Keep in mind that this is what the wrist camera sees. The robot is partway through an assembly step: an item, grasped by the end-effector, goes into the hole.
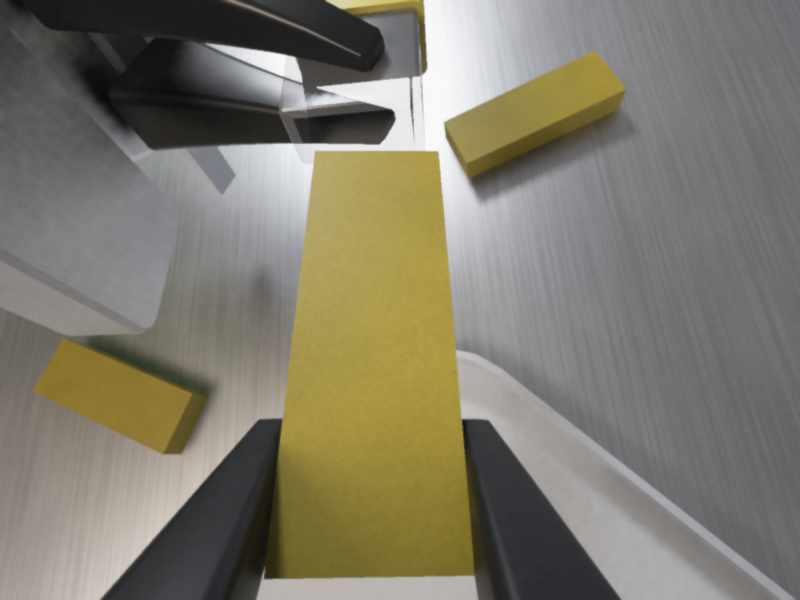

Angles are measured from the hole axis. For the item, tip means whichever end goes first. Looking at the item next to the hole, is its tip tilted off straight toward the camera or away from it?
Its tip is tilted off away from the camera.
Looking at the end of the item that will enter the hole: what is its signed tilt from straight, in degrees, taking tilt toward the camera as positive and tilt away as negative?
-7°
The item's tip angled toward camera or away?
away
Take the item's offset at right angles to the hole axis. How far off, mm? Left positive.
-4.6 mm
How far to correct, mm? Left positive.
4.6 mm
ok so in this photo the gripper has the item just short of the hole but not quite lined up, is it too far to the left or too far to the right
too far to the right
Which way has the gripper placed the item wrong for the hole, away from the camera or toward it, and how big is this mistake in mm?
Toward the camera, 1.8 mm.
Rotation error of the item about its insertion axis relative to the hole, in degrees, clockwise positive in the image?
+7
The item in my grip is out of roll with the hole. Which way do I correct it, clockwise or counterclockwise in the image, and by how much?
Counterclockwise, by 7°.
